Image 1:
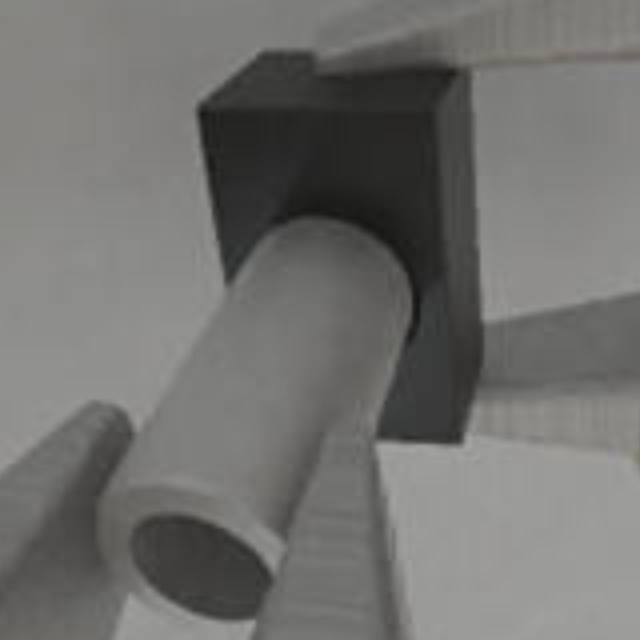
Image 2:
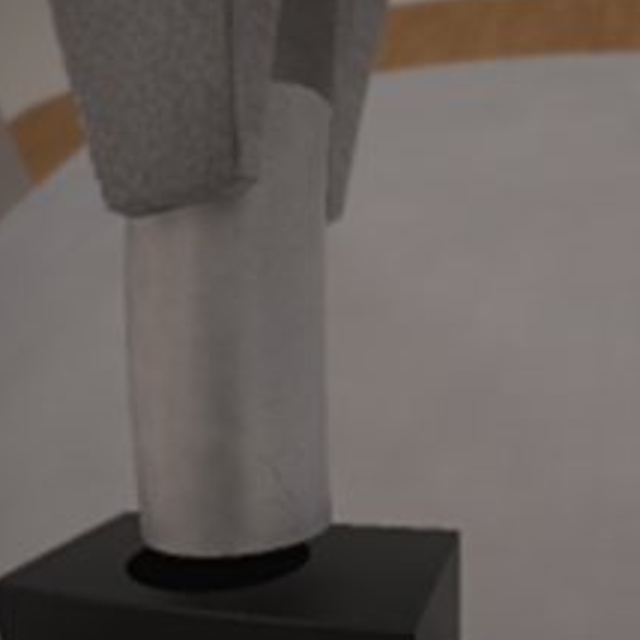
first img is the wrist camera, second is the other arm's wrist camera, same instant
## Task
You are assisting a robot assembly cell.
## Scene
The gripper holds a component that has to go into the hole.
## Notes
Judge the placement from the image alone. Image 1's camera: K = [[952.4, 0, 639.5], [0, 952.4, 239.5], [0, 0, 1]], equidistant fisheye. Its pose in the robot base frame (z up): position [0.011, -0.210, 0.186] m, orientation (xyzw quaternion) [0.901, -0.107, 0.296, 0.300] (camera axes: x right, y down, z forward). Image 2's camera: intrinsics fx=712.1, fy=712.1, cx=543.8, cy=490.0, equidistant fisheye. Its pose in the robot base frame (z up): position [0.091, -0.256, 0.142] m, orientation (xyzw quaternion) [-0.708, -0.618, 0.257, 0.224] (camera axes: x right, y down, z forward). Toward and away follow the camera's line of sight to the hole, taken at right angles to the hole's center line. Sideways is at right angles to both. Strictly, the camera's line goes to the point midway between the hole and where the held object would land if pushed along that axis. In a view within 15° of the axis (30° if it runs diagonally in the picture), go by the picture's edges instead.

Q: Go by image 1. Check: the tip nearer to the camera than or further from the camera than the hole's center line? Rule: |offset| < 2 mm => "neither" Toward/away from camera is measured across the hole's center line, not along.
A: Nearer
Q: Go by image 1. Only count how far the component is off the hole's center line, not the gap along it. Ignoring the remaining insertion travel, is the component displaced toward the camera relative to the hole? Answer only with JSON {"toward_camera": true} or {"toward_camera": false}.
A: {"toward_camera": true}
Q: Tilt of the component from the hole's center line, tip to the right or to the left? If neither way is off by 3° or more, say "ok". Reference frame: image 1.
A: ok
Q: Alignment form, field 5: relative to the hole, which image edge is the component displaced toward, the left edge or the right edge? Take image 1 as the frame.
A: Left edge
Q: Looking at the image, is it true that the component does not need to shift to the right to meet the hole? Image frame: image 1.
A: No
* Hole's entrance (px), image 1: x=338, y=299
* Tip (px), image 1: x=328, y=296
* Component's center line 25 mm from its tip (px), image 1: x=277, y=400
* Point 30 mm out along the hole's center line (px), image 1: x=278, y=420
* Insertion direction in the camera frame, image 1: [0.00, -0.46, 0.89]
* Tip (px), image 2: x=237, y=523
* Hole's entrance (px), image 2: x=217, y=557
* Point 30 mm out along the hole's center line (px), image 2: x=205, y=331
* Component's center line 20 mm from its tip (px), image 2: x=226, y=370
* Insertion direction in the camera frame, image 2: [-0.04, 0.97, 0.24]
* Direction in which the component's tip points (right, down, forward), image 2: [-0.02, 0.97, 0.24]
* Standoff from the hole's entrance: 5.0 mm
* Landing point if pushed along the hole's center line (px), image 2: x=240, y=559
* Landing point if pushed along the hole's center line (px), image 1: x=337, y=279
